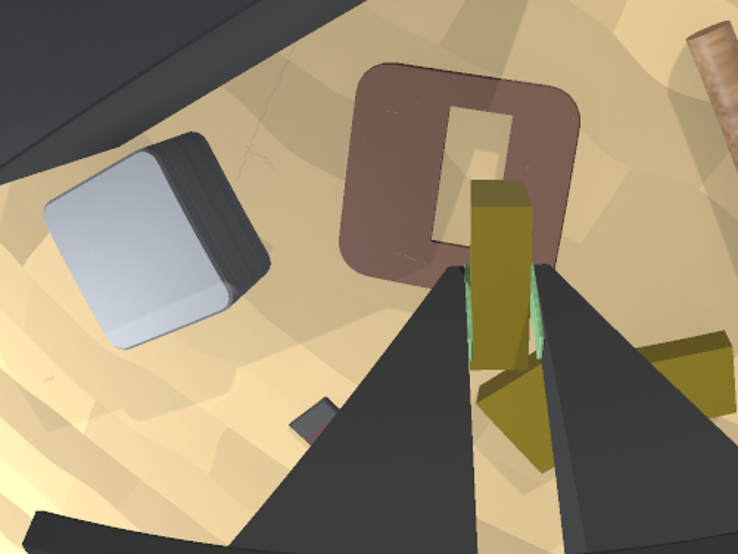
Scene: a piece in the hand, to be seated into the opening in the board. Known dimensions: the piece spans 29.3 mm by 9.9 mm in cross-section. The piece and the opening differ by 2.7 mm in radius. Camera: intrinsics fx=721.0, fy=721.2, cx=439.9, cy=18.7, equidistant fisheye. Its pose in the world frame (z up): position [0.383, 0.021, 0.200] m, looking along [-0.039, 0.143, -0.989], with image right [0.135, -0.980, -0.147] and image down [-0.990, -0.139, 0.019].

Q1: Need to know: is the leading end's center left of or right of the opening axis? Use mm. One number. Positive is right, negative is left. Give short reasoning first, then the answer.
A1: Leading end at (495,253), opening at (470,180)
Gap along the axis ≈ 37.0 mm
Pushed straight in, it lands at (507,202)
Its miss has a component of 41.2 px right
Scale that way ≈ 4.13 px/mm
Offset = 41.2 / 4.13 = 10.0 mm
Answer: 10.0

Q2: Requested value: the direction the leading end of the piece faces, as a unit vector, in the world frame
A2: [-0.05, 0.10, -0.99]

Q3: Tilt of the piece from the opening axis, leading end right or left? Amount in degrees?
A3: Left, 6°

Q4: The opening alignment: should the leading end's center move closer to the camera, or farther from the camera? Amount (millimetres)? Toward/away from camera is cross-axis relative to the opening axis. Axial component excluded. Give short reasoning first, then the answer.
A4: Leading end at (495,253), opening at (470,180)
Gap along the axis ≈ 37.0 mm
Pushed straight in, it lands at (507,202)
Its miss has a component of 9.9 px farther from the camera
Scale that way ≈ 3.97 px/mm
Offset = 9.9 / 3.97 = 2.5 mm
Answer: Closer, 2.5 mm

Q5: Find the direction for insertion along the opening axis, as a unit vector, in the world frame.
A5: [0.00, 0.00, -1.00]

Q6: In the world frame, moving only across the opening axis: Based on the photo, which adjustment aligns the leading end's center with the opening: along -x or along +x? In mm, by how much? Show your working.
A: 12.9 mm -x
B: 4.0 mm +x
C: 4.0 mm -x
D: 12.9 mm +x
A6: Move right ≈ -10.0 mm, along [-0.15, -0.99, 0.00]
Move farther from the camera ≈ -2.5 mm, along [-0.99, 0.15, 0.00]
x: -10.0 × -0.15 + -2.5 × -0.99 = 4.0 mm
Answer: B

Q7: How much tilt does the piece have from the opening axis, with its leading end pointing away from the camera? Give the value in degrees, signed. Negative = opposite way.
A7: 4

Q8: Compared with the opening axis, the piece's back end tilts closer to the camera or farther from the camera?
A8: Closer

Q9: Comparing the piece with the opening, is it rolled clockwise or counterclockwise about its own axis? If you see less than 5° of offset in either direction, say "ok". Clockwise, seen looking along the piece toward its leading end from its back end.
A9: Counterclockwise
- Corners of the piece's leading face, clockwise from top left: (470,179), (522,179), (519,322), (469,322)
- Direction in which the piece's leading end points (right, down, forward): [0.04, 0.01, 1.00]
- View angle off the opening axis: 15°
